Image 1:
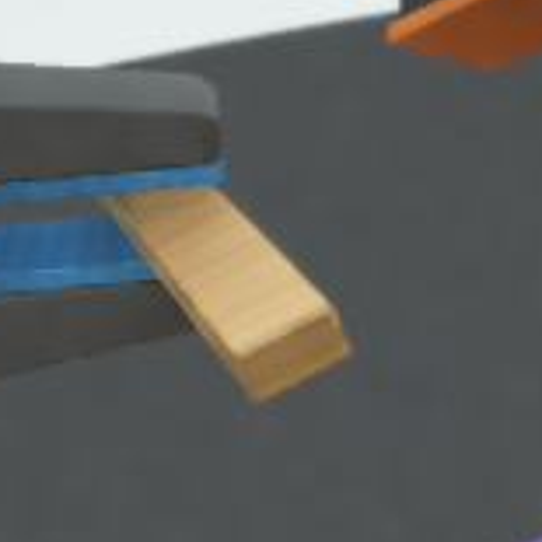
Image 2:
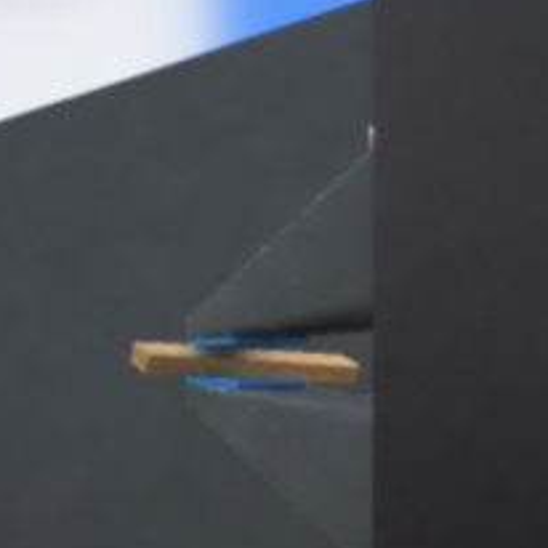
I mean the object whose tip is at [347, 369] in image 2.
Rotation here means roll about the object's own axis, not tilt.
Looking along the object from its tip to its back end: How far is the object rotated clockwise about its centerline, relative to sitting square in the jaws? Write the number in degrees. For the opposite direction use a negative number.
-19
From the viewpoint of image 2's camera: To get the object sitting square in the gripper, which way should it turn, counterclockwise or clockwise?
Counterclockwise
